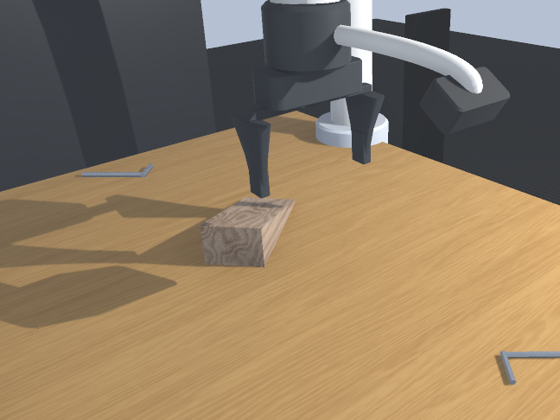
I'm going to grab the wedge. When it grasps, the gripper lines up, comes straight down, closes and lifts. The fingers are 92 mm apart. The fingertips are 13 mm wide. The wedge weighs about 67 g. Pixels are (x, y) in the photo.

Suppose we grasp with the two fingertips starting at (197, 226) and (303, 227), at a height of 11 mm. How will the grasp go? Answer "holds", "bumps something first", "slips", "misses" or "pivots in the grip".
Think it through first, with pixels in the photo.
Way in: clear.
The fingers overlap it by 15 mm from their tips.
Width at the pads: 49 mm
Once gripped, the pads press on it about 5° from head-on.
Weight: about 67 g
Center of mass: (247, 227), 2 mm horizontally from the middle of where it's gripped
The pads can hold that.
Answer: holds
